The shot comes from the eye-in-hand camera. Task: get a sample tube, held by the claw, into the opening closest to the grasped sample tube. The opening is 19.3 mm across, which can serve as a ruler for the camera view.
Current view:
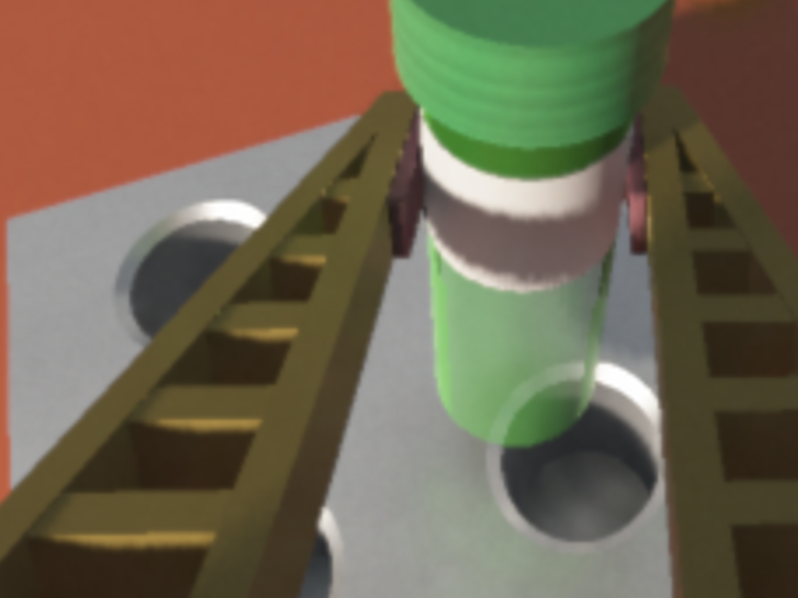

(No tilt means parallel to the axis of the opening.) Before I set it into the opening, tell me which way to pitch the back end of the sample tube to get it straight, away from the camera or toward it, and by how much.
Toward the camera by 6°

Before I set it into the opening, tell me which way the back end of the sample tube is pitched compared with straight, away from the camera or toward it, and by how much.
Away from the camera by 6°

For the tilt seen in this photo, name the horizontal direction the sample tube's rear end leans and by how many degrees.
Right, 6°

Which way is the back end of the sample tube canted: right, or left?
It's canted right.

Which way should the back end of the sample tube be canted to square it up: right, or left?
It should be canted left.

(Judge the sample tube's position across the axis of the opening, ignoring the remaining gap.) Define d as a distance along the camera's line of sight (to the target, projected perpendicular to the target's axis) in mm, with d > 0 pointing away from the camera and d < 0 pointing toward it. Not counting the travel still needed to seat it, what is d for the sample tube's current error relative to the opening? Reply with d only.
7.2

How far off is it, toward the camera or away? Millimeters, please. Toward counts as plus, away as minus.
-7.2 mm

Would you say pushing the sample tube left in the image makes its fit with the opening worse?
Yes

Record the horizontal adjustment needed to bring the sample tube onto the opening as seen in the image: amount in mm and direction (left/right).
6.2 mm right
